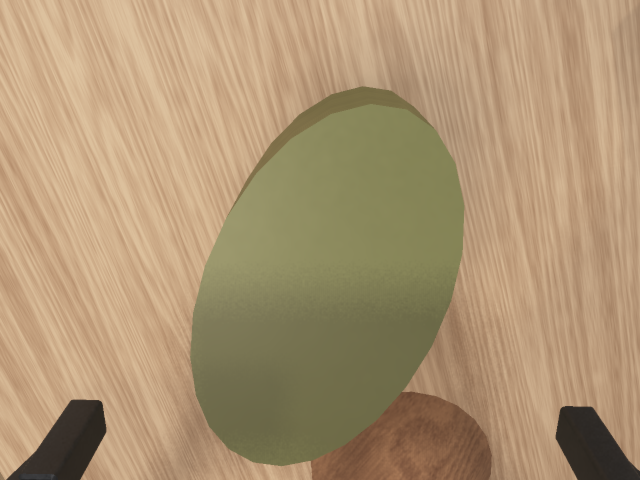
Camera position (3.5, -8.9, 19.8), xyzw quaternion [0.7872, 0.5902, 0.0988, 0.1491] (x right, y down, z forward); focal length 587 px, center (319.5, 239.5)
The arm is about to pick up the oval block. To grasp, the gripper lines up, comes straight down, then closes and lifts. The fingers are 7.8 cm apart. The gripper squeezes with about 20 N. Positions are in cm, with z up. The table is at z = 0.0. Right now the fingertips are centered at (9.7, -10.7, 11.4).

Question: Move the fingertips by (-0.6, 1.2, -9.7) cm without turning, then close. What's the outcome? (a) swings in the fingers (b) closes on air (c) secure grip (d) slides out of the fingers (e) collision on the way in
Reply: e

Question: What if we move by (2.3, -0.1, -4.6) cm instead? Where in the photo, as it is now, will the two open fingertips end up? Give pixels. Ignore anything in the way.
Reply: (200, 376) and (501, 380)

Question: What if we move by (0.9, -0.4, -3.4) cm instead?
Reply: (157, 358) and (492, 362)

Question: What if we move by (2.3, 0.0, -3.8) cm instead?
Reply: (198, 394) and (516, 399)

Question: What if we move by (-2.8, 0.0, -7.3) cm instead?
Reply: (161, 168) and (446, 169)
